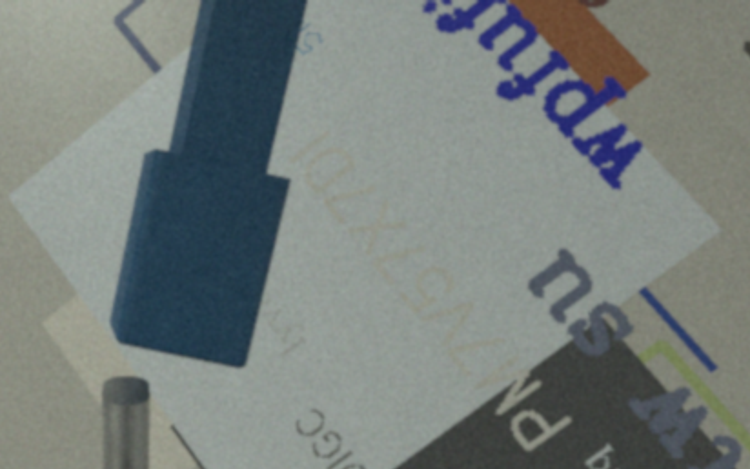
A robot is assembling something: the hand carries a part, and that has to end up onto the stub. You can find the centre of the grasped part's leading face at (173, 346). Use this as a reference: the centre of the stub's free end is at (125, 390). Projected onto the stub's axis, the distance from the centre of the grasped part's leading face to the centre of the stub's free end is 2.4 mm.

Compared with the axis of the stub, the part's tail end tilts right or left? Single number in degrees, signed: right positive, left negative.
12
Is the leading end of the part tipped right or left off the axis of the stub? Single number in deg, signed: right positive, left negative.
-12
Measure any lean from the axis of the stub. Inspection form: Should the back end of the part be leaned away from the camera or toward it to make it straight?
The back end should be leaned 14° toward the camera.
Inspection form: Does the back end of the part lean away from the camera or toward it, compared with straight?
The back end leans 14° away from the camera.
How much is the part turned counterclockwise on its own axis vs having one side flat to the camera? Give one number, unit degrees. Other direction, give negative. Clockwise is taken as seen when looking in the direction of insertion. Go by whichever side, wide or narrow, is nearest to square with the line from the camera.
7
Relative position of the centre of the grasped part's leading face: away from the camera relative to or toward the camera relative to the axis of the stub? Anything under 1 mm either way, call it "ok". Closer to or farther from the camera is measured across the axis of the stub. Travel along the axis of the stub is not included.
Away
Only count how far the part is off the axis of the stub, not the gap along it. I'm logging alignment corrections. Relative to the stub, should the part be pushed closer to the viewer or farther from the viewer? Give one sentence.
It should be pushed closer to the viewer.
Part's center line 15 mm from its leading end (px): (218, 145)
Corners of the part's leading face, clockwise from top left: (108, 324), (224, 348), (246, 370), (115, 343)
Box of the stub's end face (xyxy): [102, 376, 149, 405]
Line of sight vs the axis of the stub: 67 deg
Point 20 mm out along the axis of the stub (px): (124, 114)
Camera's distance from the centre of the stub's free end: 8.8 cm
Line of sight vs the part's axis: 84 deg
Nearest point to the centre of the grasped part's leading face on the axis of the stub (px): (125, 360)
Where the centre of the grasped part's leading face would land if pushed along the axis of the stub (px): (172, 375)
